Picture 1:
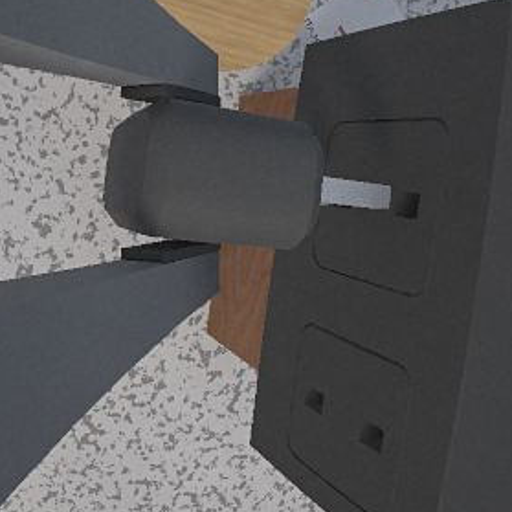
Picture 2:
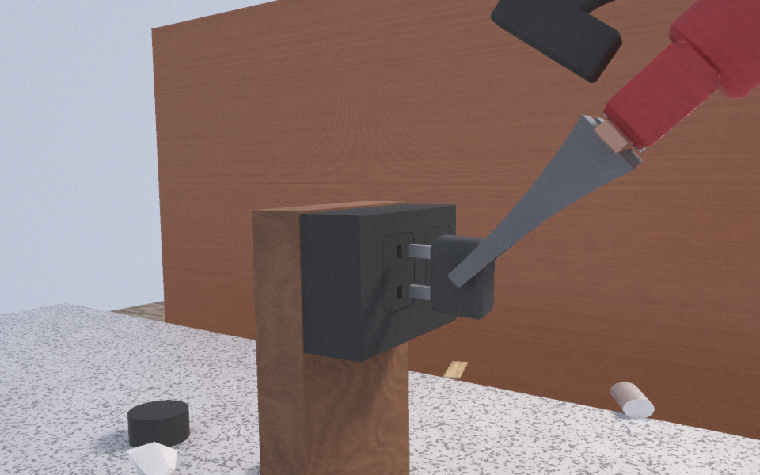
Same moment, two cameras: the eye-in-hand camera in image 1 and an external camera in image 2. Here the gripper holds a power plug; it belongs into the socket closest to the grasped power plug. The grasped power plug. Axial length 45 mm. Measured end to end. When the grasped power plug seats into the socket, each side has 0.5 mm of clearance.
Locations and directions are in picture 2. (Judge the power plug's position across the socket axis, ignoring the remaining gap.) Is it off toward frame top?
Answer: Yes

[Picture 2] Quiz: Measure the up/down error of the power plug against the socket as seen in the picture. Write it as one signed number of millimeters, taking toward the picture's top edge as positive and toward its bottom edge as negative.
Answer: +1.4 mm

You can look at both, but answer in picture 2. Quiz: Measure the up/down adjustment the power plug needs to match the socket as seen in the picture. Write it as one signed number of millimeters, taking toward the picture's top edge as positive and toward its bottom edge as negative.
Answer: -1.4 mm

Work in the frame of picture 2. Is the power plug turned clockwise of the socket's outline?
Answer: No.

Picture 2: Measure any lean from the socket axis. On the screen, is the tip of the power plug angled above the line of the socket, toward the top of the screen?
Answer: Yes

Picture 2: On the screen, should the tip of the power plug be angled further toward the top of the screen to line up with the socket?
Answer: No

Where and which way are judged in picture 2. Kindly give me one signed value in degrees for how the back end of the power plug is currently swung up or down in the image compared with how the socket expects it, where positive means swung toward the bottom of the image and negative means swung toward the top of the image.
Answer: +2°
